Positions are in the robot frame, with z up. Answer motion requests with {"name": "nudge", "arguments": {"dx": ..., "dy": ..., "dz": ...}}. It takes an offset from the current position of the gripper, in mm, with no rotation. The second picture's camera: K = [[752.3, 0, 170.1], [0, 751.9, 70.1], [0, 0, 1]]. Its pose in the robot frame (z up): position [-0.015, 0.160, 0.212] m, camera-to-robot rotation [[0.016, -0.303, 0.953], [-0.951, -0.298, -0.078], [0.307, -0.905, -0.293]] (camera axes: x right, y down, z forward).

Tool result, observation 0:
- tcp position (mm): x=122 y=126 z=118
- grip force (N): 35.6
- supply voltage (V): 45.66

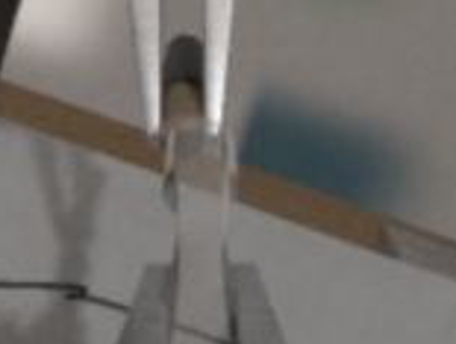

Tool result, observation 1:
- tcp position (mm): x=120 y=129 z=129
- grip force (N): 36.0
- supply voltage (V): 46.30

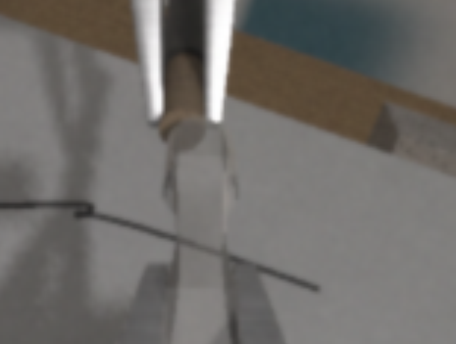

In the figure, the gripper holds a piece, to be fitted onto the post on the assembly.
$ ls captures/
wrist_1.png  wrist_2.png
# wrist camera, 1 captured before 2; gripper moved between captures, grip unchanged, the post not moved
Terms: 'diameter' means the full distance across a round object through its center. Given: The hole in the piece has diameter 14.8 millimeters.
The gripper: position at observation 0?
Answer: x=122 y=126 z=118
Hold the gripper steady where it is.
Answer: {"name": "nudge", "arguments": {"dx": 0, "dy": 0, "dz": 0}}
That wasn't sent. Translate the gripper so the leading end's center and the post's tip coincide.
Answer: {"name": "nudge", "arguments": {"dx": 12, "dy": 5, "dz": -2}}
